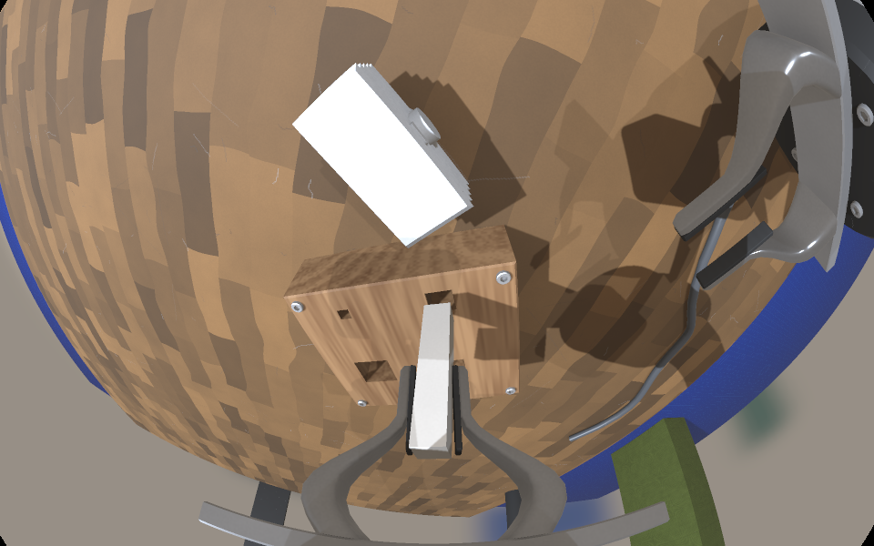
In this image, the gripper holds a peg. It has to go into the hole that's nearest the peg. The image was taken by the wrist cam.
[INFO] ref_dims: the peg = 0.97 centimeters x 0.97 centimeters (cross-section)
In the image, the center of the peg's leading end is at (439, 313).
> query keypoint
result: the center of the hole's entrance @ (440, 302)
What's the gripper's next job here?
Move the peg 0.5 mm right and 2.3 mm to the far side. Then slide it straight in.

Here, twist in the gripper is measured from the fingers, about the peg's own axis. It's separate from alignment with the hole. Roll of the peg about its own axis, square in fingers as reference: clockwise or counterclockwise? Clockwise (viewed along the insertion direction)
Counterclockwise

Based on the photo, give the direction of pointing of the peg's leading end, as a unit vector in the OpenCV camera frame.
[0.05, -0.61, 0.79]

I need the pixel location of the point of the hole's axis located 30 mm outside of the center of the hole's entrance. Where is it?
(440, 362)

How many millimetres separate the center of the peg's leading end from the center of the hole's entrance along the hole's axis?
8.9 mm

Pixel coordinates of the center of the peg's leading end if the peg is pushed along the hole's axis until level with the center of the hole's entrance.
(439, 297)

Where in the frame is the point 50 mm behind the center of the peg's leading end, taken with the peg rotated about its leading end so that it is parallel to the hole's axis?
(436, 439)
